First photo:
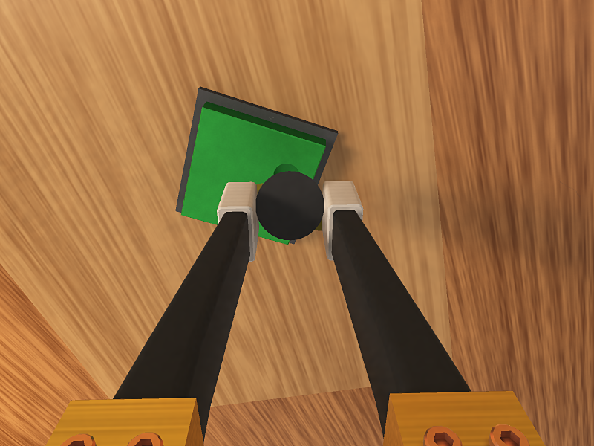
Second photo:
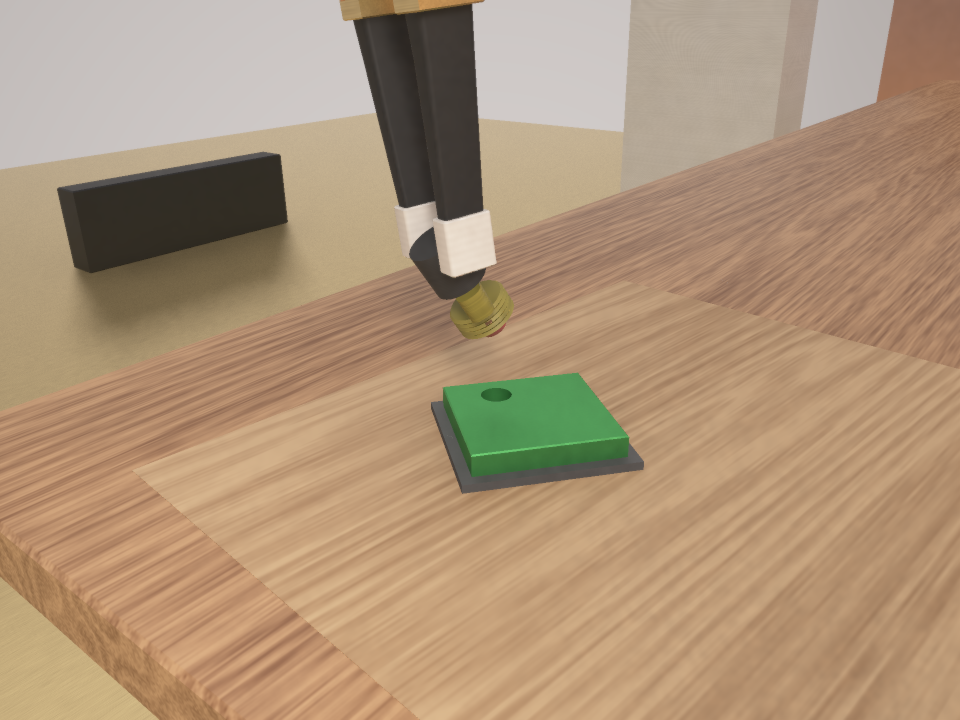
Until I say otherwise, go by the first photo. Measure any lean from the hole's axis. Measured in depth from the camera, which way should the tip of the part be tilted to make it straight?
Toward the camera

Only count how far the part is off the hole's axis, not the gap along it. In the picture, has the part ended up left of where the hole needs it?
No

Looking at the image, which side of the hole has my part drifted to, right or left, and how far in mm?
Right, 4 mm

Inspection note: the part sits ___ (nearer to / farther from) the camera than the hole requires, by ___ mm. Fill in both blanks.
Farther from, 1 mm

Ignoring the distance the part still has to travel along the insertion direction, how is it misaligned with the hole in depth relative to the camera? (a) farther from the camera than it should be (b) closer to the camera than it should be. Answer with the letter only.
a

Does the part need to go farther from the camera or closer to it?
Closer to the camera, by 1 mm.
